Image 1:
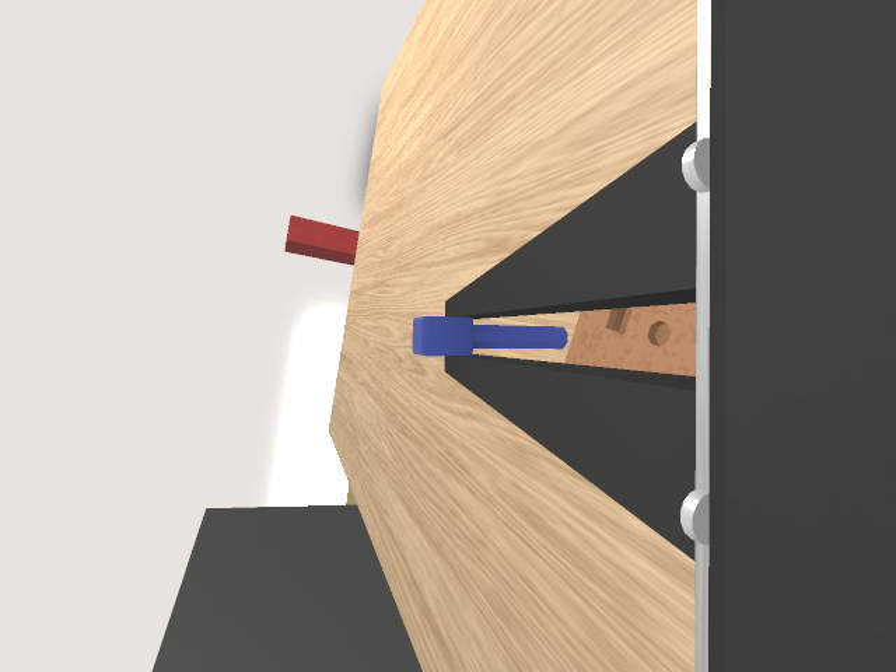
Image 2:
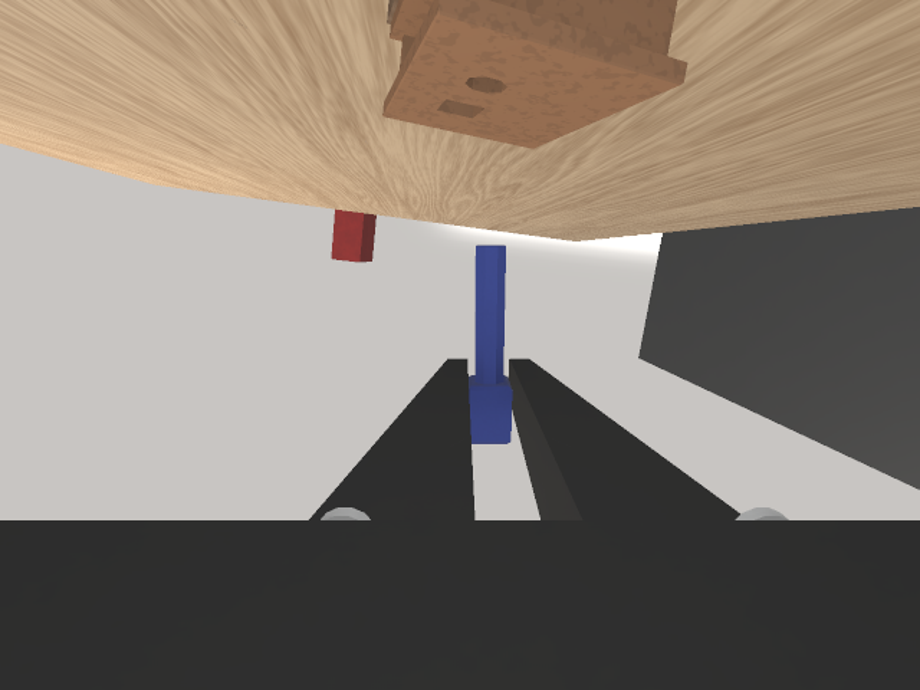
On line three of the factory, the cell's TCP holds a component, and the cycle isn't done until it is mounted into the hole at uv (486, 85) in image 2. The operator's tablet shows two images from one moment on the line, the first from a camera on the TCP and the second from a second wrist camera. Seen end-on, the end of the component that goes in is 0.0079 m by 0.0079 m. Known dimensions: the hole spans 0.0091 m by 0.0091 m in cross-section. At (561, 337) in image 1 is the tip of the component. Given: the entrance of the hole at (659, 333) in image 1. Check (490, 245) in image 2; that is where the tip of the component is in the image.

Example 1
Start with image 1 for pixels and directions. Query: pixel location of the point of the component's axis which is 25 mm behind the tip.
(499, 337)
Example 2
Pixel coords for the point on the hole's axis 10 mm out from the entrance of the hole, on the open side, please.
(639, 329)
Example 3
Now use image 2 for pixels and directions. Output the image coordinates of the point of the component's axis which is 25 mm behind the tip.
(489, 337)
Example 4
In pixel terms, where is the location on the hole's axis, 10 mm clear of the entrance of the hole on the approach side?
(480, 131)
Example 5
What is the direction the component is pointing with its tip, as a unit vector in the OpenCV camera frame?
[0.00, -0.98, -0.22]
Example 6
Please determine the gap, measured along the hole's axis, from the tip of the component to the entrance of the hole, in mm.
35
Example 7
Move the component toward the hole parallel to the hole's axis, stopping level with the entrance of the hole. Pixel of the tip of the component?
(509, 105)
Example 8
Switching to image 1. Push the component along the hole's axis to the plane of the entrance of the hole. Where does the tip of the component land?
(631, 349)
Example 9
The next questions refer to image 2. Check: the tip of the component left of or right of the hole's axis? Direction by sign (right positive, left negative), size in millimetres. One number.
6
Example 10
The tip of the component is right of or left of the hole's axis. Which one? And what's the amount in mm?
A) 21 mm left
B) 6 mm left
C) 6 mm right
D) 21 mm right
C
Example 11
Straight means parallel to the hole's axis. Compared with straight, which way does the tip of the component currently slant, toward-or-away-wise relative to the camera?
Toward the camera
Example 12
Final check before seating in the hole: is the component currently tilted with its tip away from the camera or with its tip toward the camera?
It is tilted with its tip 3° toward the camera.
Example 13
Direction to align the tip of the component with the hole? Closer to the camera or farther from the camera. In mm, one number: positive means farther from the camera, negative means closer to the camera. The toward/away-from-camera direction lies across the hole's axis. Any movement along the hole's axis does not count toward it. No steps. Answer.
-12
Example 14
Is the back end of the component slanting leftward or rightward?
It slants rightward.
